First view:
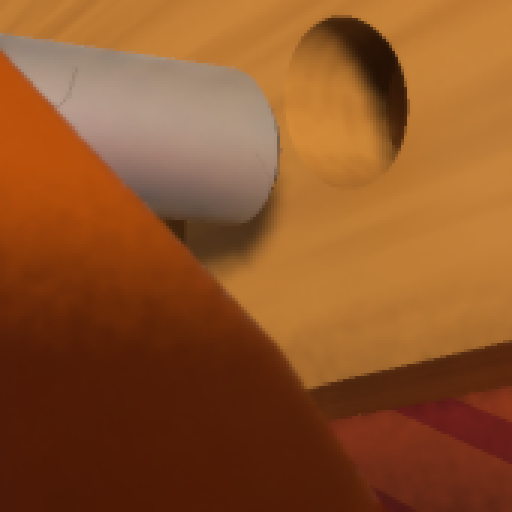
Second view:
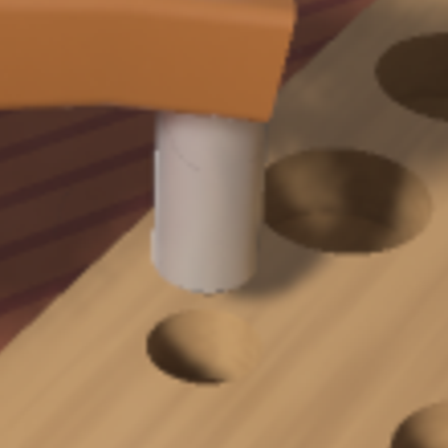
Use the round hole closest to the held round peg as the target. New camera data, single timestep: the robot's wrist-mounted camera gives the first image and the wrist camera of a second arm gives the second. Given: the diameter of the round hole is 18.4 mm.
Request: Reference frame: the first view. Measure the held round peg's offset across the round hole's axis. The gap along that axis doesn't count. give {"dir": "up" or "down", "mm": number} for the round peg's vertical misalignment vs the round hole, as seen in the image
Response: {"dir": "down", "mm": 6.3}

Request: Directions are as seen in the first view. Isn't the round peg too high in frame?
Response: No

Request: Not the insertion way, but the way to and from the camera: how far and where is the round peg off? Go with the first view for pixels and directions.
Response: 4.2 mm too far from the camera
